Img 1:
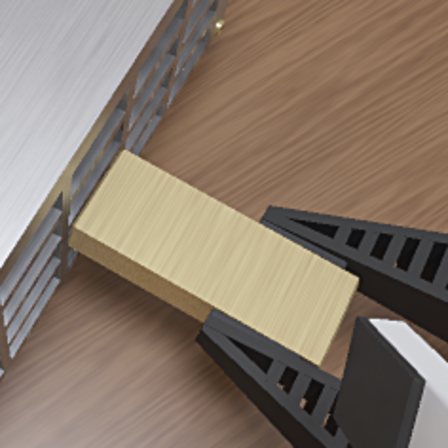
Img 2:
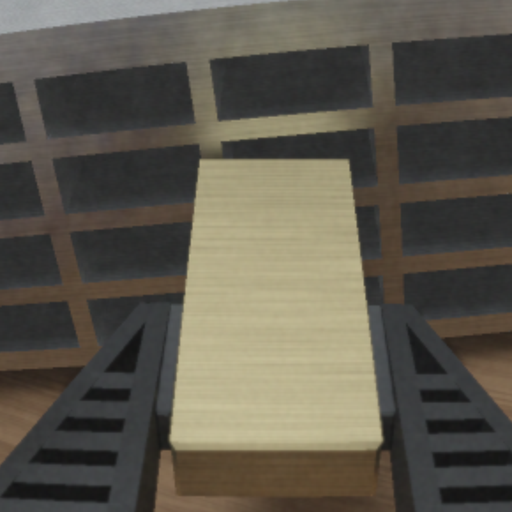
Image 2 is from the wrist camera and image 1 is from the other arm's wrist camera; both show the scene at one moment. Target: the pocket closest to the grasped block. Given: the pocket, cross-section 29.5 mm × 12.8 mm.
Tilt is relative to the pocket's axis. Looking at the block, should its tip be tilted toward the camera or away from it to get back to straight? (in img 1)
away
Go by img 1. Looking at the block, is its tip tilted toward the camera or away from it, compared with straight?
toward
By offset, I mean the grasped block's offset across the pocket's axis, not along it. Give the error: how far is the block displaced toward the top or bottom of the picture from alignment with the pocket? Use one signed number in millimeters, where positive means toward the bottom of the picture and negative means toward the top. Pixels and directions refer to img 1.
+5.9 mm
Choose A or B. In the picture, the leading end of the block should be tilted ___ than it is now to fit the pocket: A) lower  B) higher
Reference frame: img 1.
A
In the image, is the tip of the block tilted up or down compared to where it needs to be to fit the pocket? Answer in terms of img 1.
up
